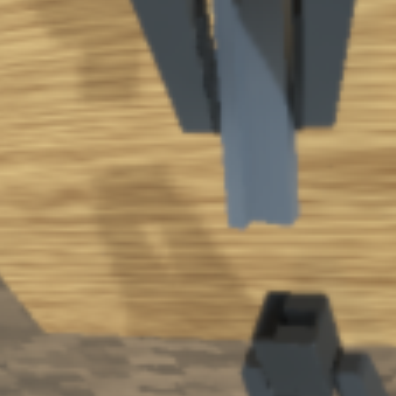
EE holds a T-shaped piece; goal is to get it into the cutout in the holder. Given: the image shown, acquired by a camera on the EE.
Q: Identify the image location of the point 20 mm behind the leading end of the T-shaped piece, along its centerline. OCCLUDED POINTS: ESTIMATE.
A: x=263, y=135
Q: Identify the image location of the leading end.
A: x=267, y=219
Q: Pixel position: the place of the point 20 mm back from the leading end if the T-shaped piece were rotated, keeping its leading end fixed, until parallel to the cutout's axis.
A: x=245, y=152
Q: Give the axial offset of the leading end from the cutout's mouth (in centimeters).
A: 2.82
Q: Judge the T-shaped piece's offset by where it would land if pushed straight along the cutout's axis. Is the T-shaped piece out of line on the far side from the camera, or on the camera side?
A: On the far side from the camera, 4.9 mm.
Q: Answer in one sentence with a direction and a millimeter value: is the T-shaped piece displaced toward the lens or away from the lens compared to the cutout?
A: It is displaced 4.9 mm away from the lens.
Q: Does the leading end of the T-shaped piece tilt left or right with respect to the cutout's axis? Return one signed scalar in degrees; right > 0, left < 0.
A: -14
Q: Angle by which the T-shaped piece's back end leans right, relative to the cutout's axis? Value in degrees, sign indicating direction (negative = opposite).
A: 14
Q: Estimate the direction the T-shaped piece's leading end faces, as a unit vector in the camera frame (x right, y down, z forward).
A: [0.02, 0.86, 0.51]
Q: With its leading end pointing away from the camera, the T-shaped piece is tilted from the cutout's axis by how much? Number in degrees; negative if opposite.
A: -16
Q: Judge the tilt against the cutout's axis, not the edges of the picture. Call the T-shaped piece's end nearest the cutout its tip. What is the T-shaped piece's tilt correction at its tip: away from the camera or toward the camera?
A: The tip needs 16° away from the camera.
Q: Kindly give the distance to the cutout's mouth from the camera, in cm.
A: 21.1 cm
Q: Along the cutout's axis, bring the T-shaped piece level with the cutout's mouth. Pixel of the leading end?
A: x=294, y=299
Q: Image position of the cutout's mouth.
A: x=289, y=317
